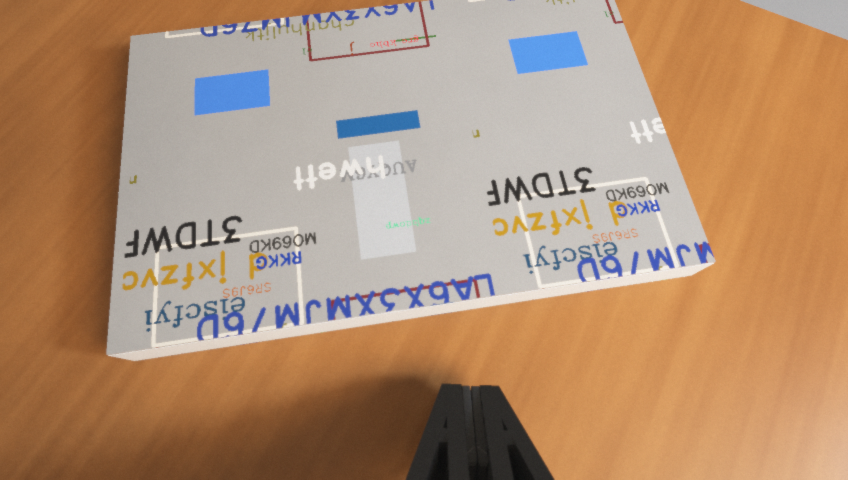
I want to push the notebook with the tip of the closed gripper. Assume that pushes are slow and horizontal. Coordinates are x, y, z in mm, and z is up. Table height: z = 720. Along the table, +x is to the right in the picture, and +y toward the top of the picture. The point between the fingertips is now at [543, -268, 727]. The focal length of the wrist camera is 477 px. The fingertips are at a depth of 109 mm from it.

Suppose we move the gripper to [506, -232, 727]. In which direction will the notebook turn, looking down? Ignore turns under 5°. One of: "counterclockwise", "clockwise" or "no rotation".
clockwise

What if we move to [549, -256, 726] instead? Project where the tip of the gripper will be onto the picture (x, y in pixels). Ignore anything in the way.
[489, 355]
